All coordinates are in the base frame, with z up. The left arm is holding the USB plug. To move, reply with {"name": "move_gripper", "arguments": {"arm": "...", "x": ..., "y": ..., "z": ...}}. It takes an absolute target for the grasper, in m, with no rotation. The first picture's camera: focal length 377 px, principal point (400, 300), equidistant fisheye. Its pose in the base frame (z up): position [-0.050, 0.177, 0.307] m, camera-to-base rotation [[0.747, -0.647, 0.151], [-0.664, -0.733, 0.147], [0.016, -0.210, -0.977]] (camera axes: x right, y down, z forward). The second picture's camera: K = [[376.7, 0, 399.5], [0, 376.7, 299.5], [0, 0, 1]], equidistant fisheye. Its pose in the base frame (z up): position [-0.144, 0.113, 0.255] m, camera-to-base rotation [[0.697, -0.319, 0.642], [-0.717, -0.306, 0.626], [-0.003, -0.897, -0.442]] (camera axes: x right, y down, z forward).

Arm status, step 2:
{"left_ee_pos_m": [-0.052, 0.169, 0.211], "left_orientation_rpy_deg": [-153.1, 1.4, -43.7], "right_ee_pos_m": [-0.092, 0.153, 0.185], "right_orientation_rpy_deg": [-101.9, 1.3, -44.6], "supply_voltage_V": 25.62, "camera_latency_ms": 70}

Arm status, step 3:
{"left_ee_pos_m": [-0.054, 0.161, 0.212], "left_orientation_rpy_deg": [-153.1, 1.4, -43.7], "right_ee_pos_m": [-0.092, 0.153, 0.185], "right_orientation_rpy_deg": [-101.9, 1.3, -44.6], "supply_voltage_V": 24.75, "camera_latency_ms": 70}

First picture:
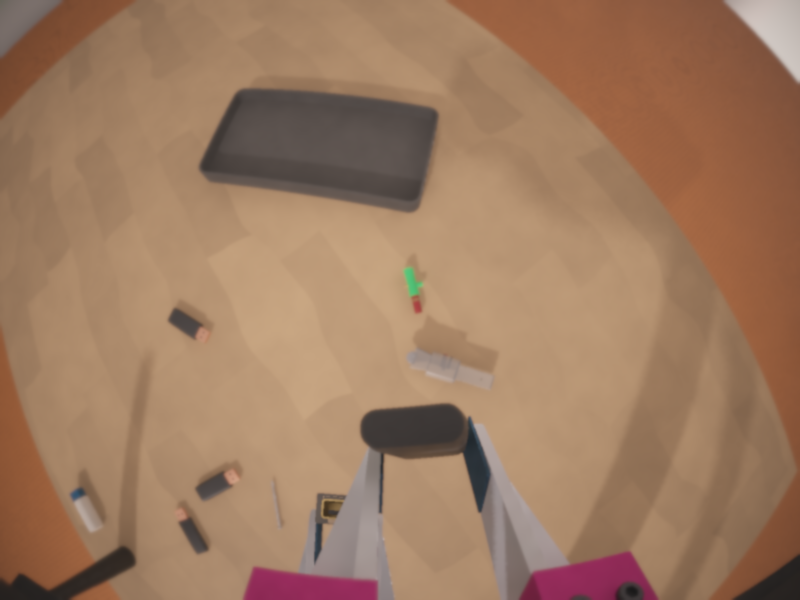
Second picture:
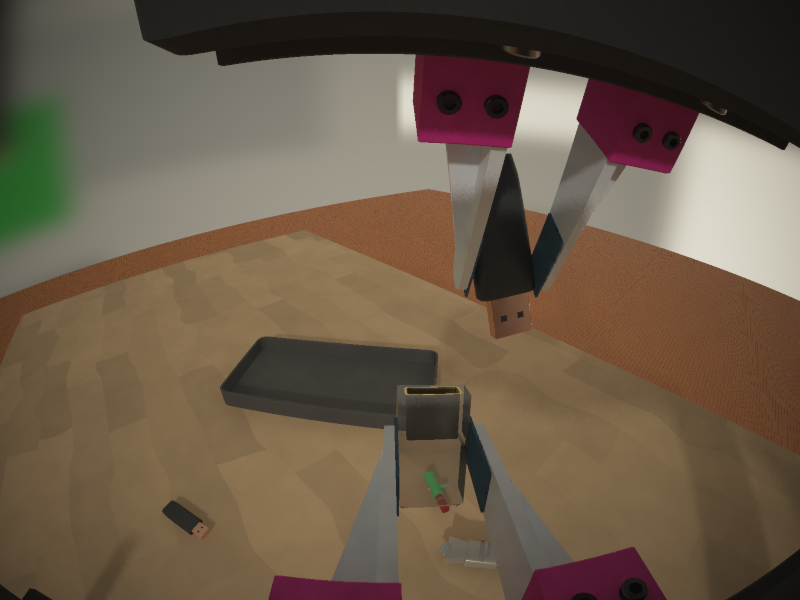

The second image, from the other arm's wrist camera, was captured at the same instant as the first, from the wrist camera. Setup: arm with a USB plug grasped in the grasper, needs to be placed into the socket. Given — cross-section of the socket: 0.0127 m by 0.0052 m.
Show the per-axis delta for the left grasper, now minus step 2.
[-0.002, -0.008, 0.001]
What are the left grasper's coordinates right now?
[-0.054, 0.161, 0.212]
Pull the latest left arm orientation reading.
[-153.1, 1.4, -43.7]
